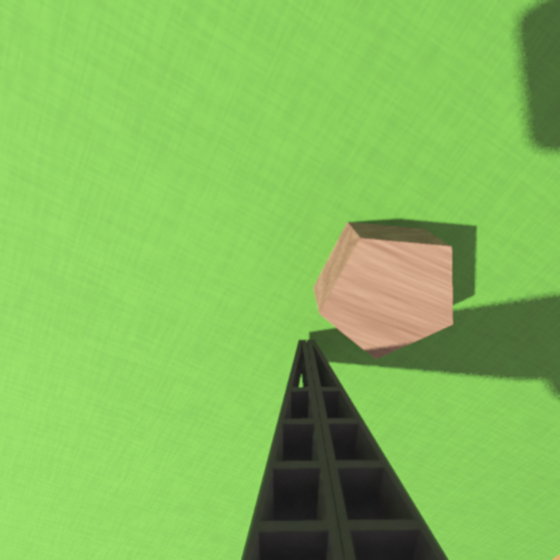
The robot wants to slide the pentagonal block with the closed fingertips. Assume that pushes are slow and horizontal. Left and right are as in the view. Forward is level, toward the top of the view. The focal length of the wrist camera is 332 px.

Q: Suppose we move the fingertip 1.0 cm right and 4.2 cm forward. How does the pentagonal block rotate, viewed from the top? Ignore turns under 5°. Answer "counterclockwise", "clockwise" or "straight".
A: clockwise
